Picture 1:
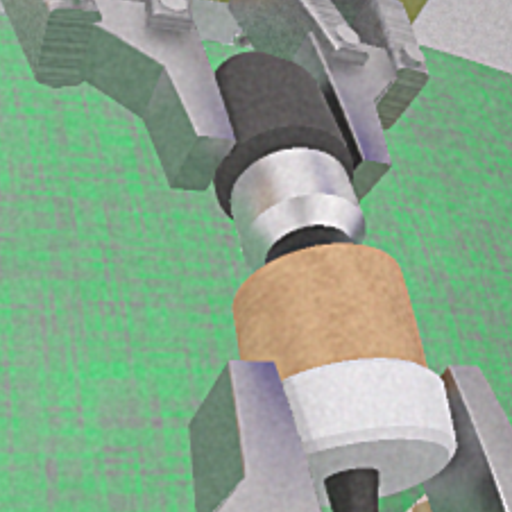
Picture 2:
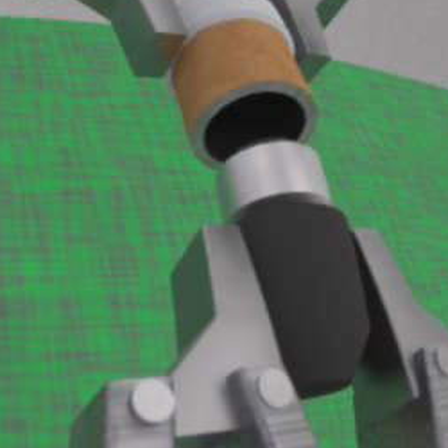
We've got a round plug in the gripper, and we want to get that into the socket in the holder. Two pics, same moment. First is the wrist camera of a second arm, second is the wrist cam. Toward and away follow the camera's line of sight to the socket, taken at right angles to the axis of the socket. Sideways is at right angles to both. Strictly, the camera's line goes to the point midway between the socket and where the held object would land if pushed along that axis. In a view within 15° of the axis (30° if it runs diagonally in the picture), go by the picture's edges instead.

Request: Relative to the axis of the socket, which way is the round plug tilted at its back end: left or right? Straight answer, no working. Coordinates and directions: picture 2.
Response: Left

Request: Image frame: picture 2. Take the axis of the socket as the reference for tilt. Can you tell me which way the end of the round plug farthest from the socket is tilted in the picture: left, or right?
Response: Left

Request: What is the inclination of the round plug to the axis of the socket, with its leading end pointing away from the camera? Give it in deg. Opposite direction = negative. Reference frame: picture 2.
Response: -3

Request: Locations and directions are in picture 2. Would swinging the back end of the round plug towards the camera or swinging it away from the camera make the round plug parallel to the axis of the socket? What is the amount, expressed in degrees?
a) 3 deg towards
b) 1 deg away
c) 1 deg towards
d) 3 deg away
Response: a

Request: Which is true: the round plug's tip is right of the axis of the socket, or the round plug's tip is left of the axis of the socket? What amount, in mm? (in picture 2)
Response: 0 mm
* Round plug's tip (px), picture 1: (309, 256)
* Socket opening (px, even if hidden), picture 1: (318, 297)
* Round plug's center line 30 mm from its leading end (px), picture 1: (260, 112)
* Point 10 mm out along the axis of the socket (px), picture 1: (302, 234)
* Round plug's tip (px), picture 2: (264, 160)
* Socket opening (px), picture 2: (255, 130)
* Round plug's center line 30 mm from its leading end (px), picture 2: (298, 341)
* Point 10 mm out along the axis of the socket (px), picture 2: (271, 178)
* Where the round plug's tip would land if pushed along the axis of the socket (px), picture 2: (254, 131)
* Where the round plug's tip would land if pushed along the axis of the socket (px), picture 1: (319, 297)
